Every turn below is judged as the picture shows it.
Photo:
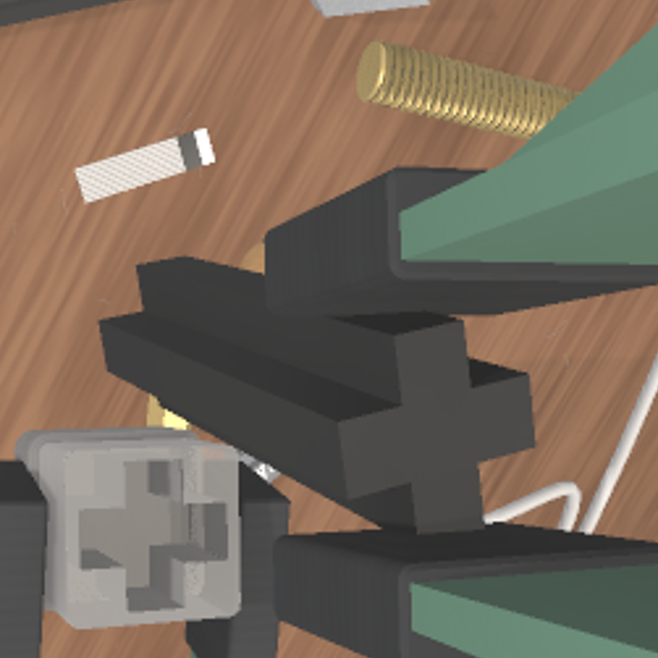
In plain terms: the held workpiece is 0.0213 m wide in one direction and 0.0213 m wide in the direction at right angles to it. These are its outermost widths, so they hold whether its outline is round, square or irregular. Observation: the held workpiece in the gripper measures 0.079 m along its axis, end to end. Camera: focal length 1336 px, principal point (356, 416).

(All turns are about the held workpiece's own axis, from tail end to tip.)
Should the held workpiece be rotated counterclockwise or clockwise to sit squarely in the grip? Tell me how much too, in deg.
clockwise, 12°
